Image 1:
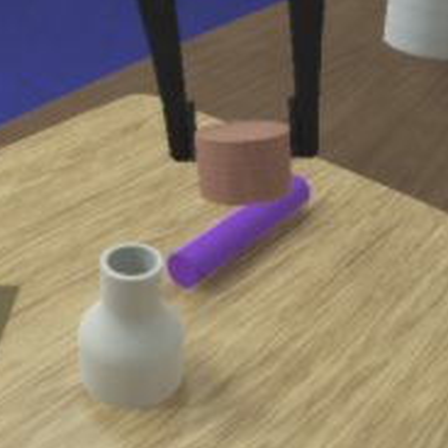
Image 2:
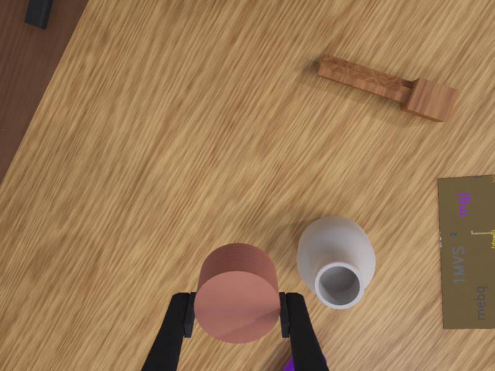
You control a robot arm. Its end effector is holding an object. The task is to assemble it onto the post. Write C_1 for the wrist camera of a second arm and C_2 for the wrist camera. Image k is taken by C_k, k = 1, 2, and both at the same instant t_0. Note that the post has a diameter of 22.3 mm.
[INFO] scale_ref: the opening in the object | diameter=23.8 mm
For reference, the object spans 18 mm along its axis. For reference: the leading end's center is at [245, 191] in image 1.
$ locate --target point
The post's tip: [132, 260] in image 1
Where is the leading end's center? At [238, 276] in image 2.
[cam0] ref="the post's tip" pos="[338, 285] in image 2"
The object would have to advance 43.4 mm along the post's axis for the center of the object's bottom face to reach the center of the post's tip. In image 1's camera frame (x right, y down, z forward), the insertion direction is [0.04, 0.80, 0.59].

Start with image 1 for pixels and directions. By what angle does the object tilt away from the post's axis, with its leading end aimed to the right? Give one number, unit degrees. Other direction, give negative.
7
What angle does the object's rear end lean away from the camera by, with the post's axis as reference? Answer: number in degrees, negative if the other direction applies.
14
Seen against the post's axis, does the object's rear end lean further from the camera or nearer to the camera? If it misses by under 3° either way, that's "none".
Further
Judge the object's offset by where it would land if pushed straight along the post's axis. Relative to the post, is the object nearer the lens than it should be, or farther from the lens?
Nearer
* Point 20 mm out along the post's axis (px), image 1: [132, 212]
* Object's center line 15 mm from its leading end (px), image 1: [242, 141]
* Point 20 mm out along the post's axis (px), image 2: [341, 304]
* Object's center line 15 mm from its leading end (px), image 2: [237, 302]
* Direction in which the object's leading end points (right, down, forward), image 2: [0.00, -0.35, 0.94]
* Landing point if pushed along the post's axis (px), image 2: [255, 243]
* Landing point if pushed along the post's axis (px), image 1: [233, 306]
